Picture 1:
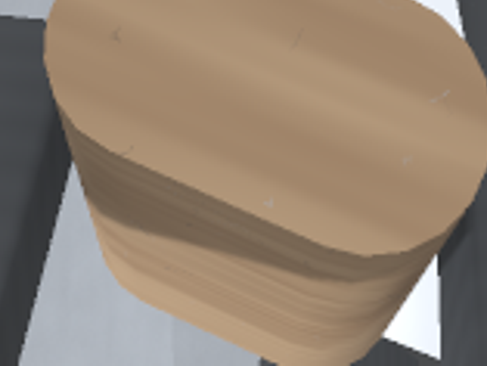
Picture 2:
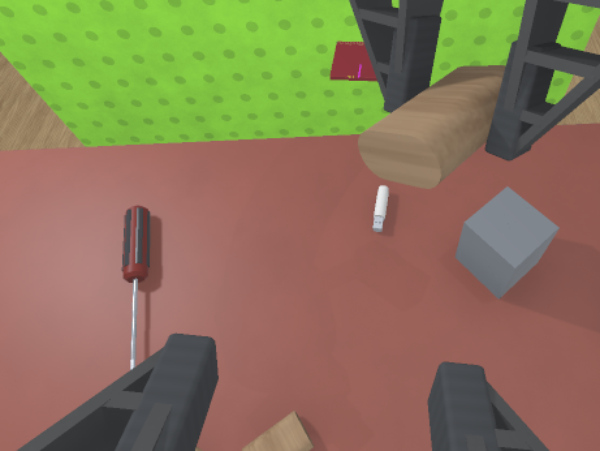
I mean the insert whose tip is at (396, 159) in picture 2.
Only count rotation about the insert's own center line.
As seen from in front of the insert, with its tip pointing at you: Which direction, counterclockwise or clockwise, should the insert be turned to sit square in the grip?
Clockwise
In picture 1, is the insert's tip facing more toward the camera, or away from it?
Away
